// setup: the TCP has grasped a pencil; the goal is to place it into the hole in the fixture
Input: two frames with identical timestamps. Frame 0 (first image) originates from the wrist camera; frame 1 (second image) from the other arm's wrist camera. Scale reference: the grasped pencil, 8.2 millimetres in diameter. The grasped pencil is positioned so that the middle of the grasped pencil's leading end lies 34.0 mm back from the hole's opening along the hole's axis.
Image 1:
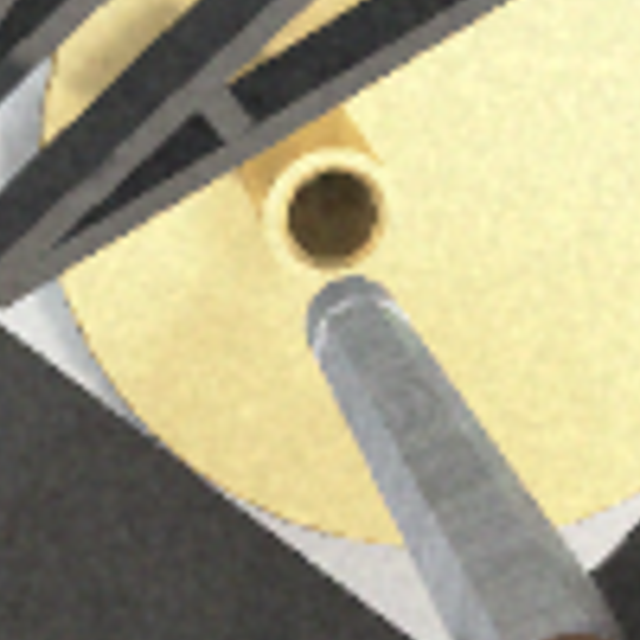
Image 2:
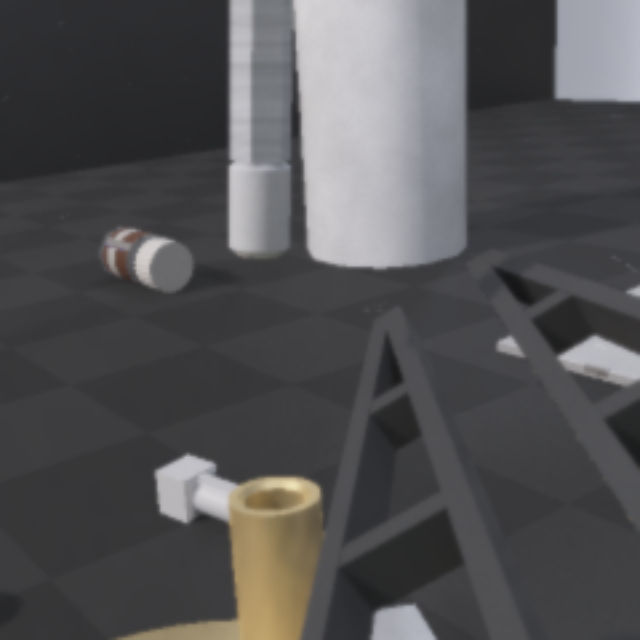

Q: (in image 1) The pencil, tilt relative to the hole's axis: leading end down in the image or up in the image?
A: down
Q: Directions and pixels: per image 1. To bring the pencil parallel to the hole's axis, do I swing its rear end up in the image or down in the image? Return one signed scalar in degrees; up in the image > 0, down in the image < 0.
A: -5
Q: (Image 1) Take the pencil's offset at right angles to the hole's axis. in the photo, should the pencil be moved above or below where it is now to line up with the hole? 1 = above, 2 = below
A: 1
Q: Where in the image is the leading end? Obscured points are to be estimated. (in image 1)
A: [351, 321]
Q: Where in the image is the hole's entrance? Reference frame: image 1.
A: [332, 217]
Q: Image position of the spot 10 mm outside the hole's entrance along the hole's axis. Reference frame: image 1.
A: [345, 241]
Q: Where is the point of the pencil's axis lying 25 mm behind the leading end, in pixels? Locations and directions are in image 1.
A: [382, 373]
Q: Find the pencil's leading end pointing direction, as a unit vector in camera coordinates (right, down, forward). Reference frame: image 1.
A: [0.02, -0.26, 0.96]
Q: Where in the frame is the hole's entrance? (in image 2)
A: [273, 495]
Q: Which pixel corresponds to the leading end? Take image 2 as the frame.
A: [259, 253]
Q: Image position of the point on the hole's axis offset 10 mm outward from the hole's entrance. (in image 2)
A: [268, 427]
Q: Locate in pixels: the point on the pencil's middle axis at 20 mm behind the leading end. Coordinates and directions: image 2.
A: [261, 104]
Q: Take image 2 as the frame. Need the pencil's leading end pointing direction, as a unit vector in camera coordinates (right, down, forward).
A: [-0.01, 0.97, 0.24]
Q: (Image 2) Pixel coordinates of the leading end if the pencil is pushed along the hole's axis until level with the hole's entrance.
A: [278, 487]
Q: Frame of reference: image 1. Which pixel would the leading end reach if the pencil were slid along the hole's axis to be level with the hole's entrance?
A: [307, 231]
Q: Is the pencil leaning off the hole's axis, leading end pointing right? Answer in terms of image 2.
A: no
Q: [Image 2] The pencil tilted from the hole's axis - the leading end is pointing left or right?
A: left
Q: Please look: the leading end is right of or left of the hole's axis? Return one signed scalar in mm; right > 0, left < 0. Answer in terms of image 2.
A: 0.7
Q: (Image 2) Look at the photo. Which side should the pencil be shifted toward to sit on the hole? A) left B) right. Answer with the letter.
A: A
